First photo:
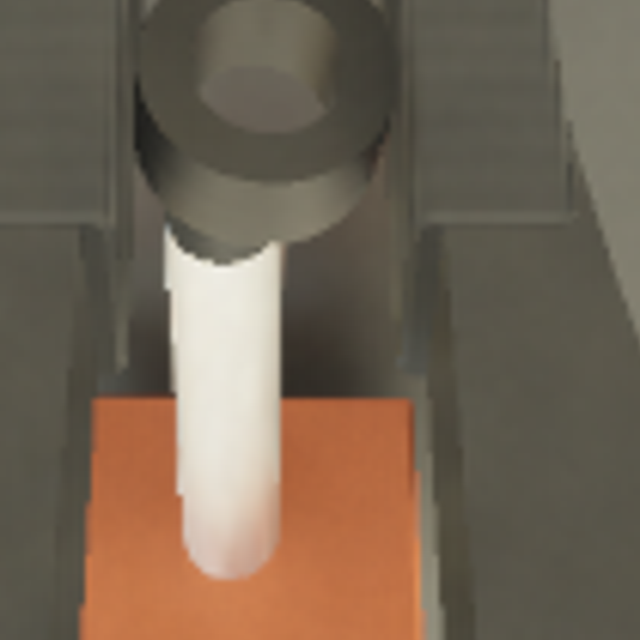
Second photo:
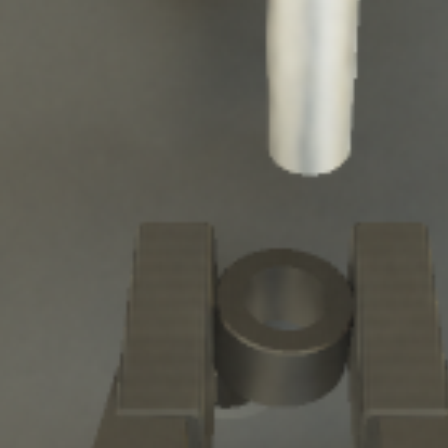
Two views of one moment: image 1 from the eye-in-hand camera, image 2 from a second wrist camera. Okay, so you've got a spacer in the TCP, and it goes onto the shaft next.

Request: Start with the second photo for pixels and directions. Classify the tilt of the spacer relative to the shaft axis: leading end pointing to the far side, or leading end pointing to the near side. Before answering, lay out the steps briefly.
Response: Leading end at x=285, y=297
10 mm back along its center line: x=278, y=357
If it were straight, that would be at x=285, y=349
The difference has a component of 8.3 px to the near side
At about 7.37 px/mm, that's 8.3 / 7.37 = 1.1 mm
Its tail end leans asin(1.1 / 10) = 6° that way, so its leading end points to the far side
=> far side
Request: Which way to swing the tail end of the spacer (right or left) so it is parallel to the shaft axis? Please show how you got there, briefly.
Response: Leading end at x=285, y=297
10 mm back along its center line: x=278, y=357
If it were straight, that would be at x=285, y=349
The difference has a component of 6.7 px left
At about 8.61 px/mm, that's 6.7 / 8.61 = 0.8 mm
Its tail end leans asin(0.8 / 10) = 5° that way, so its leading end points right
=> right
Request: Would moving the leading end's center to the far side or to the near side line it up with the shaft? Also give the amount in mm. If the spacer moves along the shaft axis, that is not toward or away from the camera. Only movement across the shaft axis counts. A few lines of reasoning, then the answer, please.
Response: The second photo: leading end at x=285, y=297, shaft at x=309, y=144
The first photo: leading end at x=256, y=131, shaft at x=223, y=211
Let g be the gap along the axis, d the offset away from the second photo's camera, and s the offset to the right in the second photo
s ≈ -2.2 mm
In the second photo it looks 16.8 mm out along the axis: 0.7 g - 0.71 d - 0.01 s = 16.8
In the first photo it looks 4.9 mm out along the axis: 0.52 g + 0.85 d + 0.01 s = 4.9
Solving: g = 18.4 mm, d = -5.5 mm
=> 5.5 mm to the far side
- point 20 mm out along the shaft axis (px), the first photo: x=220, y=46
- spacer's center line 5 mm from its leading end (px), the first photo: x=262, y=93
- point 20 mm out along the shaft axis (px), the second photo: x=305, y=268
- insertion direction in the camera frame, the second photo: [0.00, -0.73, -0.69]
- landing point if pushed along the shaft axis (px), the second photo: x=286, y=183
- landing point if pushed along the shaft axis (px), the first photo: x=256, y=279
